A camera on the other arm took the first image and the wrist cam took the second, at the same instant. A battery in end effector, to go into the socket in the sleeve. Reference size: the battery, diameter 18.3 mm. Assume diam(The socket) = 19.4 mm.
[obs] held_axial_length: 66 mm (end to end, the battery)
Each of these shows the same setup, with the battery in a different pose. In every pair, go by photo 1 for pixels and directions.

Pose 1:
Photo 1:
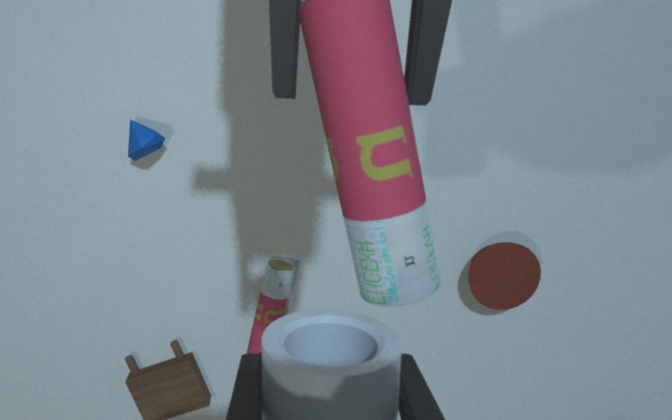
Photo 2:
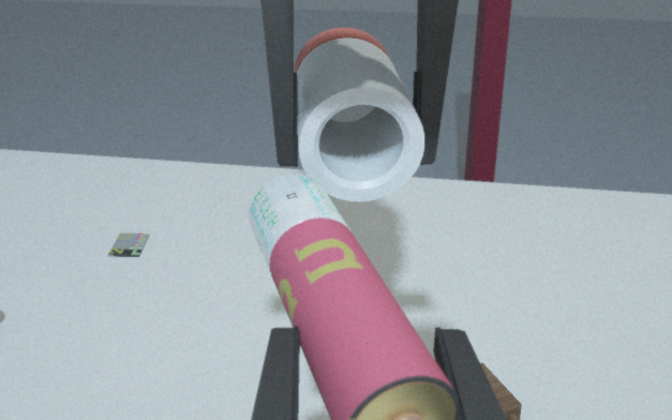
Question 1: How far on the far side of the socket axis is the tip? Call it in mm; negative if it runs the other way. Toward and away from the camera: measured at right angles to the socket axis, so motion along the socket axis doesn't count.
15.4
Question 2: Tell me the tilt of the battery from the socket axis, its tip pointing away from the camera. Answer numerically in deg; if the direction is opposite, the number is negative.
2.7
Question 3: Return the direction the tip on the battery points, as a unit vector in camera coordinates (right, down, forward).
[0.23, 0.95, 0.22]
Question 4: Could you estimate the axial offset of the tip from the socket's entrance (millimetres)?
5.7

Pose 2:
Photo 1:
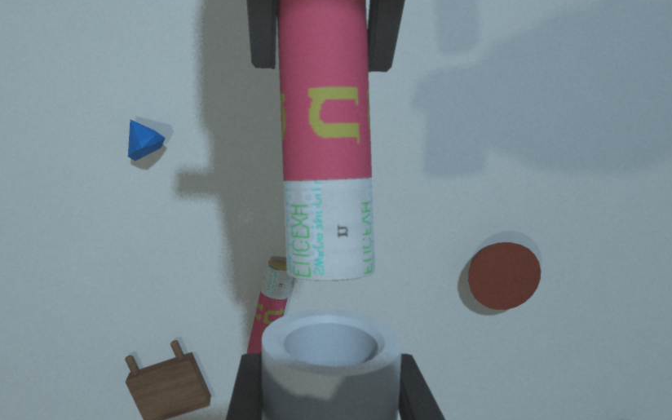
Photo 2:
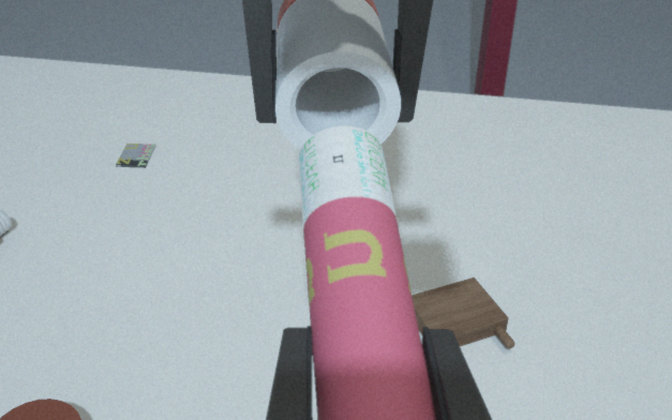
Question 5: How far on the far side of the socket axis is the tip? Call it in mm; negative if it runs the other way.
4.6
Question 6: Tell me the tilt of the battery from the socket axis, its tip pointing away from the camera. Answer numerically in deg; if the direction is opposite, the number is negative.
-10.4
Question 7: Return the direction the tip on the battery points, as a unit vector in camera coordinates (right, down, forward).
[0.04, 1.00, 0.03]
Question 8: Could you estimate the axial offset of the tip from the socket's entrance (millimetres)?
12.5

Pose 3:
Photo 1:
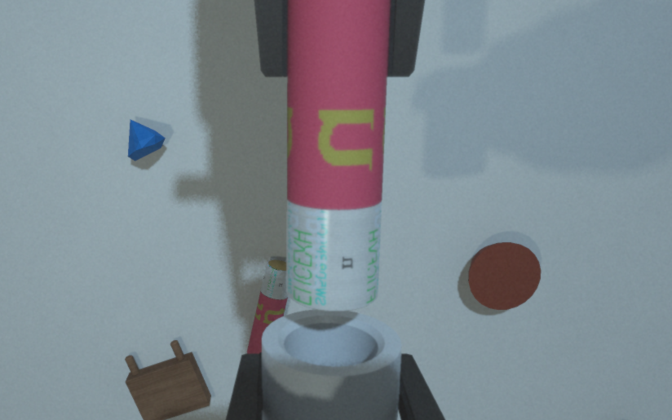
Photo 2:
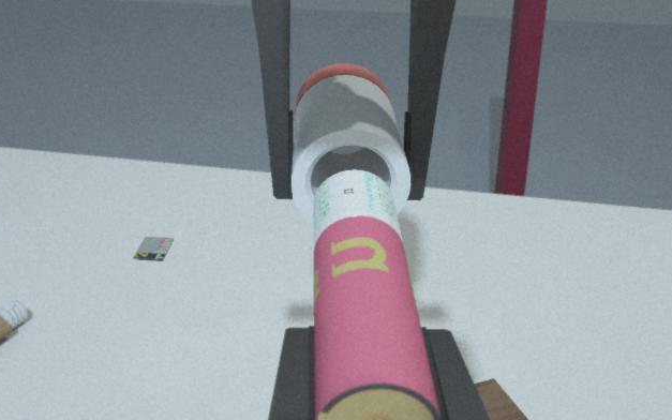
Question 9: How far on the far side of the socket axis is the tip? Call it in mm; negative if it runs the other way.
0.0
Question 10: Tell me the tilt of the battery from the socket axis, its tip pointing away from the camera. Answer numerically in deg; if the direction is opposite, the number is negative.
0.0
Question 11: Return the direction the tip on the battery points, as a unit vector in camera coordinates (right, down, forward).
[0.00, 0.98, 0.22]
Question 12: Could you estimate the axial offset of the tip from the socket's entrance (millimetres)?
10.0
